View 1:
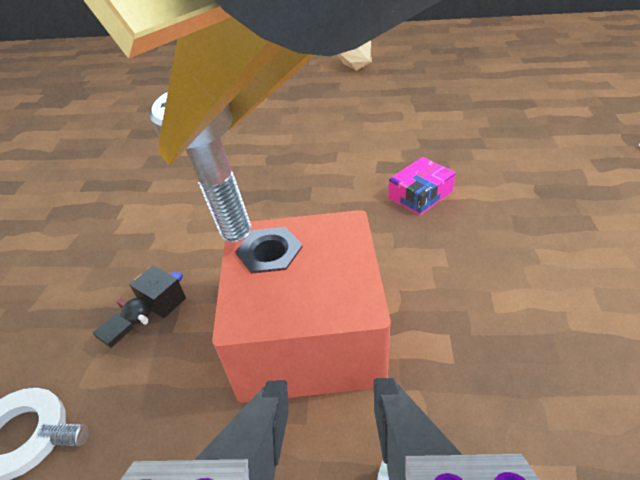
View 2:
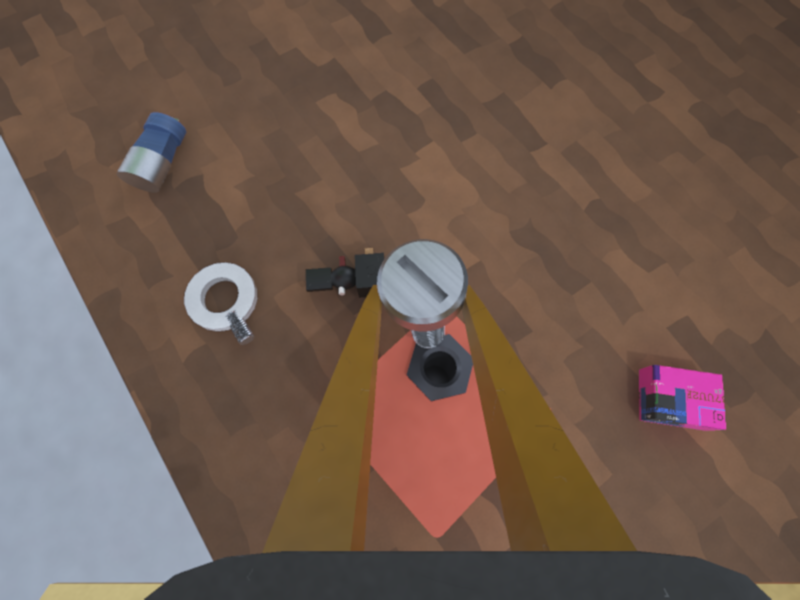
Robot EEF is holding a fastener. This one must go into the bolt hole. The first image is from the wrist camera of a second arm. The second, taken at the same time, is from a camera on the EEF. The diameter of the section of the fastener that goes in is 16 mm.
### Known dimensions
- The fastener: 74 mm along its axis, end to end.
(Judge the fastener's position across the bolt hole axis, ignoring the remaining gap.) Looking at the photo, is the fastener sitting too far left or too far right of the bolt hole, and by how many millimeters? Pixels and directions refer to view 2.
Too far left, 6 mm
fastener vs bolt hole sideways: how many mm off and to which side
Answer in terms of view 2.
6 mm, left
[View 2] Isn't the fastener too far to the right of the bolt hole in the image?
No
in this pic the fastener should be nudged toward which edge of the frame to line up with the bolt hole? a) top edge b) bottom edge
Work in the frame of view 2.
b
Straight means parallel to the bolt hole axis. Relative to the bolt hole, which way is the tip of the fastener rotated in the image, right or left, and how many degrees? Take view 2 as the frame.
Right, 4.7 degrees
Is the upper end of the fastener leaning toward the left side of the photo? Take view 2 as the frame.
Yes
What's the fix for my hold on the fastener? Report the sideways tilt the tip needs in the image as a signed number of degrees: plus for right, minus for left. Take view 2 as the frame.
-4.7°
